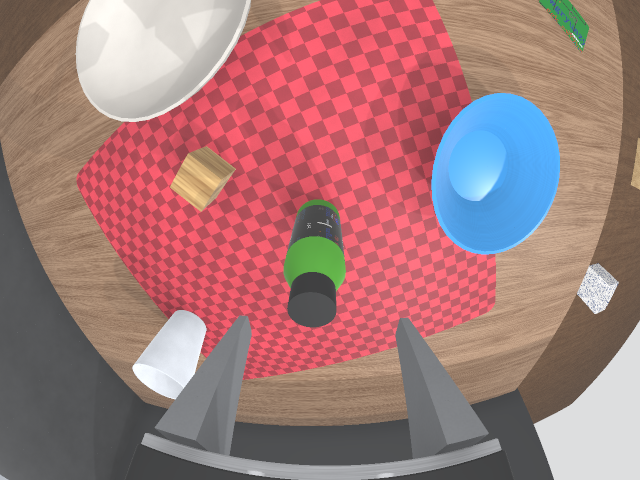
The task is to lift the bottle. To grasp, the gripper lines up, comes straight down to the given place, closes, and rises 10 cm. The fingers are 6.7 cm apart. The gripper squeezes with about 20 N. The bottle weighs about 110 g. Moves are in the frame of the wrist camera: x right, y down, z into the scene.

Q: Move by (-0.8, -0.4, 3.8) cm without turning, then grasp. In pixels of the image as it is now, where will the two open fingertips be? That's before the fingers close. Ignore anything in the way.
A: (252, 297) and (365, 300)

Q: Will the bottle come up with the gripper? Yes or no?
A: Yes
